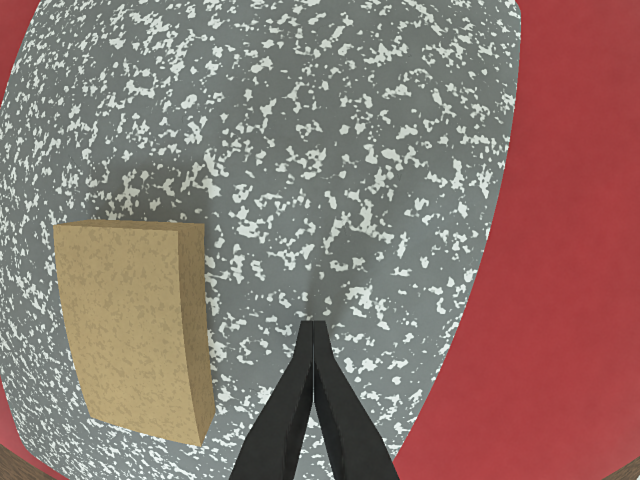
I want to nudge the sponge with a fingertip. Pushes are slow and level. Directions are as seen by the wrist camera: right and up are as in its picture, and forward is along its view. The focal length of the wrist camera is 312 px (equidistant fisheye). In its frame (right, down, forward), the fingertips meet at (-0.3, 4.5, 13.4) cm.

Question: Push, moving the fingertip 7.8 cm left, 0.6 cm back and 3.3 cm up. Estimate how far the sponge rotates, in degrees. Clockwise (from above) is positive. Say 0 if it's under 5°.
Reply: -27
